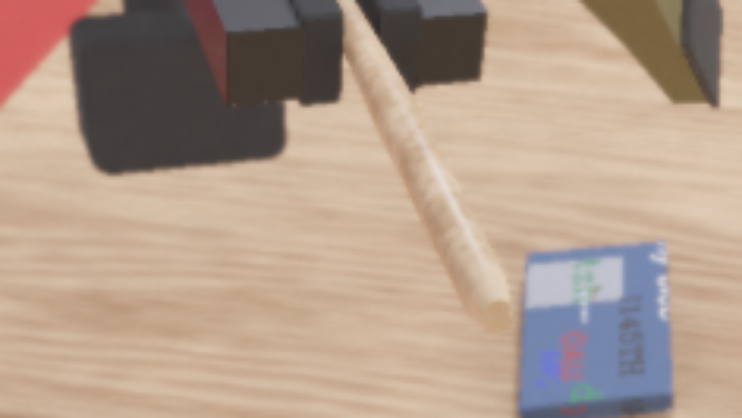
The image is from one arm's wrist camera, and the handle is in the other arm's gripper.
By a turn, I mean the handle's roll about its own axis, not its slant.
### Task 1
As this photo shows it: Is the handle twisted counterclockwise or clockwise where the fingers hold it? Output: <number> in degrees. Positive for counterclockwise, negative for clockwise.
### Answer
+15
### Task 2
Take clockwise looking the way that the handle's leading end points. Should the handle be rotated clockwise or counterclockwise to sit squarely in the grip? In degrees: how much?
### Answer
Counterclockwise, 15 deg
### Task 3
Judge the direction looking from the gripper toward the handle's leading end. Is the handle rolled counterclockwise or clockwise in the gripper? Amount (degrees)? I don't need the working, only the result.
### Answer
Clockwise, 15 deg
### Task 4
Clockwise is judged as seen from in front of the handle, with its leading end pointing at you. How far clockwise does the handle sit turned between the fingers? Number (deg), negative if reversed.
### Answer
-15
